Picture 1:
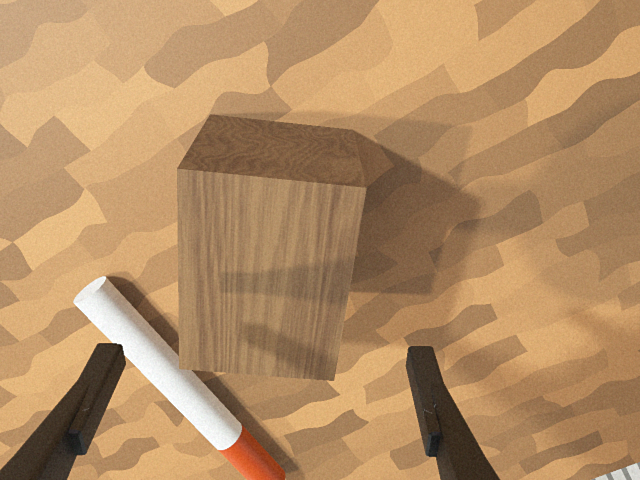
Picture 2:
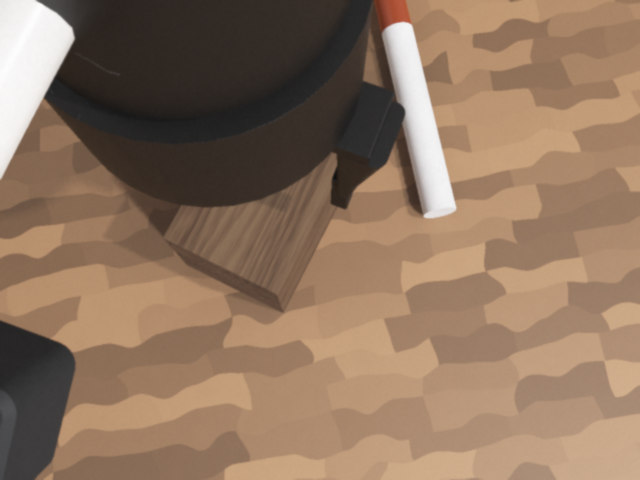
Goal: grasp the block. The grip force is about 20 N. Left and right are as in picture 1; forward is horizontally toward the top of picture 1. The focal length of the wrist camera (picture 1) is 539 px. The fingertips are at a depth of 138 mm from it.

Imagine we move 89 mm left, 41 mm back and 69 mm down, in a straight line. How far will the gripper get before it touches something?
About 58 mm

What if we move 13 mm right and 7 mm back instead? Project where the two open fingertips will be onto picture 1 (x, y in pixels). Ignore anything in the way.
(179, 374) and (453, 376)

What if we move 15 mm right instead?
(185, 353) and (465, 355)
